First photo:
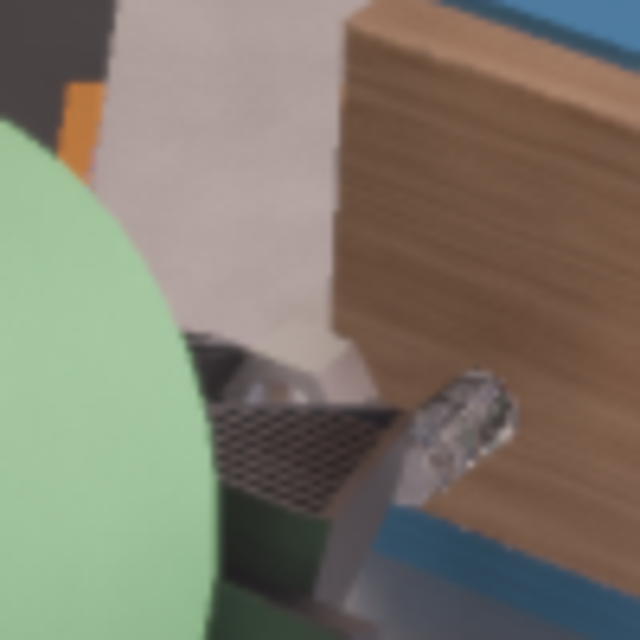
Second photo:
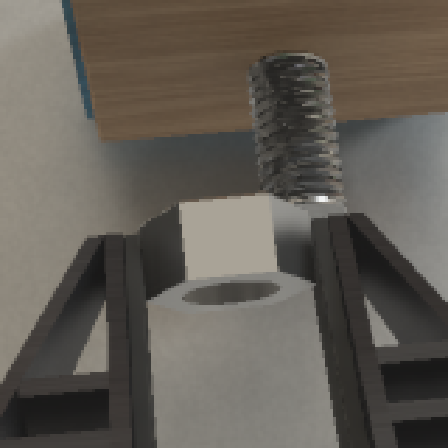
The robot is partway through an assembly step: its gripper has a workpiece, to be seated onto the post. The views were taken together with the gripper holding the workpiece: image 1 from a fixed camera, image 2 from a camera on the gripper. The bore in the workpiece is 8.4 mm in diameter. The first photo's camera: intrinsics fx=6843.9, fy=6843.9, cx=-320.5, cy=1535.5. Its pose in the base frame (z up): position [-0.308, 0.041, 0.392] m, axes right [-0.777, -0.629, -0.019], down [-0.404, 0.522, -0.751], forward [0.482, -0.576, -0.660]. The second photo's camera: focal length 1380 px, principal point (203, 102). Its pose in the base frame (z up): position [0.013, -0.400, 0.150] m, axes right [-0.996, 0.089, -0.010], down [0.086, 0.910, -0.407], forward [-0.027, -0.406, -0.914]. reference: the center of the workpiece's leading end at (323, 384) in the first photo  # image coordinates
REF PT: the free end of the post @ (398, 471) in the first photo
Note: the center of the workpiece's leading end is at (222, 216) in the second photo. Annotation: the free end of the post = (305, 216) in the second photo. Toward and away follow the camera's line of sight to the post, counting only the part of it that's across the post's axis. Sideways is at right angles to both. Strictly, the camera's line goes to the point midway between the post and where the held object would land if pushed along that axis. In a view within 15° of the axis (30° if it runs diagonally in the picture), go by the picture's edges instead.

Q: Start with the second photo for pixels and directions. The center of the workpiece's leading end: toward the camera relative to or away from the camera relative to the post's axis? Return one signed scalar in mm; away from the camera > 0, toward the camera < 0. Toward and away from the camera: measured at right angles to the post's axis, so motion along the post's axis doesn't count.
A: -8.4
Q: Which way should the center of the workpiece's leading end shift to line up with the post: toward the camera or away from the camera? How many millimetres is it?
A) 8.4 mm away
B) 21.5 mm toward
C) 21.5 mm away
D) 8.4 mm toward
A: A
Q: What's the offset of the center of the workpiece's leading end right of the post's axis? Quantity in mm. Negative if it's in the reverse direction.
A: -7.4
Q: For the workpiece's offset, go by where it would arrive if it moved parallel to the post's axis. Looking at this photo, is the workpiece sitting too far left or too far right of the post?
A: It's sitting too far left.
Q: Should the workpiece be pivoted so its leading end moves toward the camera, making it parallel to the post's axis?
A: No
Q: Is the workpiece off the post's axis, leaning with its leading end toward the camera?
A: Yes
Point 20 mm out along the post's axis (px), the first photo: (279, 562)
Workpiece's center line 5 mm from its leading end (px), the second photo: (229, 272)
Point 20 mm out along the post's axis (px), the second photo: (333, 434)
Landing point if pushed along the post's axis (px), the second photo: (220, 194)
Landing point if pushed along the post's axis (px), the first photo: (335, 376)
